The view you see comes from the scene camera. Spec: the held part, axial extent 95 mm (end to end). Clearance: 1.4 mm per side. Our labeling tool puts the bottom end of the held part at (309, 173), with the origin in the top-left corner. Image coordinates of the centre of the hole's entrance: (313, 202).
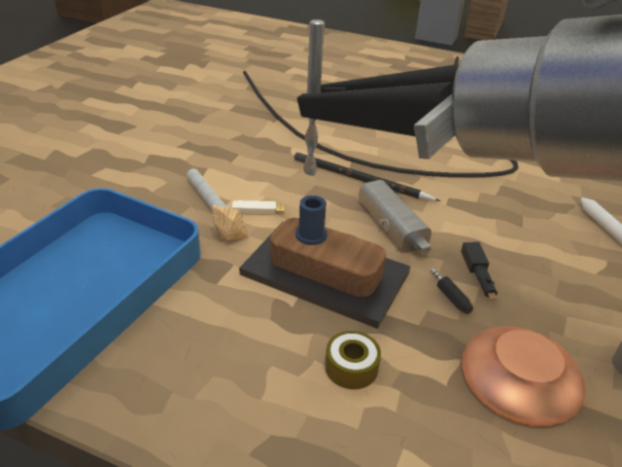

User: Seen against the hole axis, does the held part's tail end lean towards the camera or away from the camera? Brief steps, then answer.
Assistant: If it were straight, the held part would be seen about 58° from end-on
It's seen about 64° from end-on
Its tail end leans 64 - 58 = 6° away from the camera, so its lower end points towards the camera
Answer: Away
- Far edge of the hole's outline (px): (313, 198)
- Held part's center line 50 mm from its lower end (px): (313, 99)
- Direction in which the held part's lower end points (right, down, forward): [-0.05, 0.85, 0.53]
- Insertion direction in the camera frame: [-0.05, 0.79, 0.61]
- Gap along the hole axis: 21.1 mm
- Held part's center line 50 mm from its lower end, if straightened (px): (313, 102)
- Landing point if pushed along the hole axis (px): (308, 200)
